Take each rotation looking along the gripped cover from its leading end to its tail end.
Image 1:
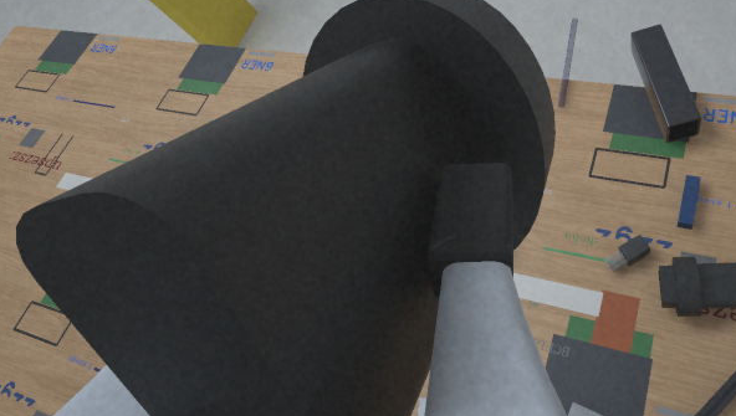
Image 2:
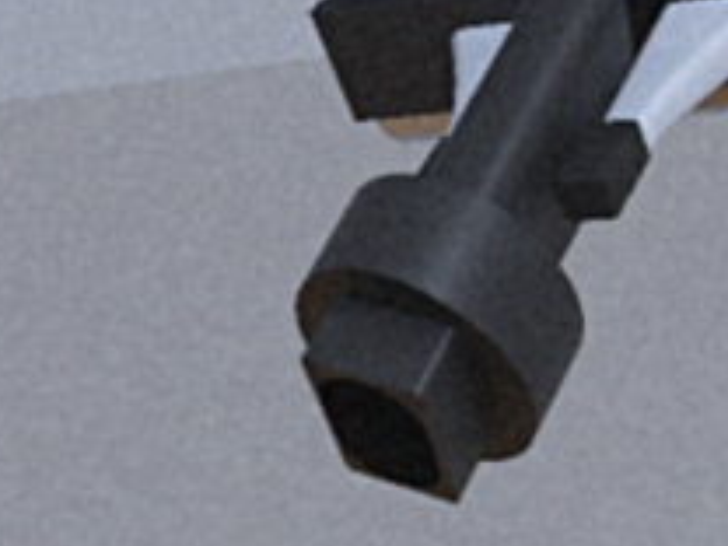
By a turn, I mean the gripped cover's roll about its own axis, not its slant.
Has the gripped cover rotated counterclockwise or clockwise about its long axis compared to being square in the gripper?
Clockwise
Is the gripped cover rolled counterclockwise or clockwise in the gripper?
Clockwise
